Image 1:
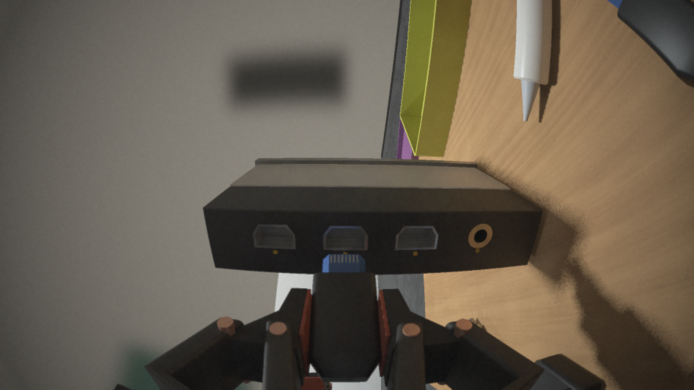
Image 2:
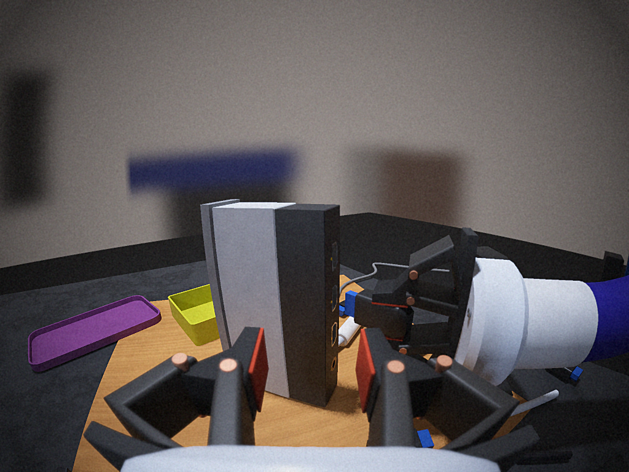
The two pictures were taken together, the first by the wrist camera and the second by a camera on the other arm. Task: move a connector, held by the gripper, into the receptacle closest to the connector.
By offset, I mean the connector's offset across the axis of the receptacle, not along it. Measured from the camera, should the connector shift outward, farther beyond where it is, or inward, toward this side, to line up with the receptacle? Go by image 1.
Inward

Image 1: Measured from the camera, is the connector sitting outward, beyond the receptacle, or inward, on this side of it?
Outward

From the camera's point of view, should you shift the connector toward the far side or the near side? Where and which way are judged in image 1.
The near side

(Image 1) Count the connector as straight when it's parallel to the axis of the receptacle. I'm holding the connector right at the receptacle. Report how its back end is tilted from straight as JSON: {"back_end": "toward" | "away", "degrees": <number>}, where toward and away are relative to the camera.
{"back_end": "away", "degrees": 22.4}

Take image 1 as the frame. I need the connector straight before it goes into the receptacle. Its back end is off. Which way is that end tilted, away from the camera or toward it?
Away from the camera.

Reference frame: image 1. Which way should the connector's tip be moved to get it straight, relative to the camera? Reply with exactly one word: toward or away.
away
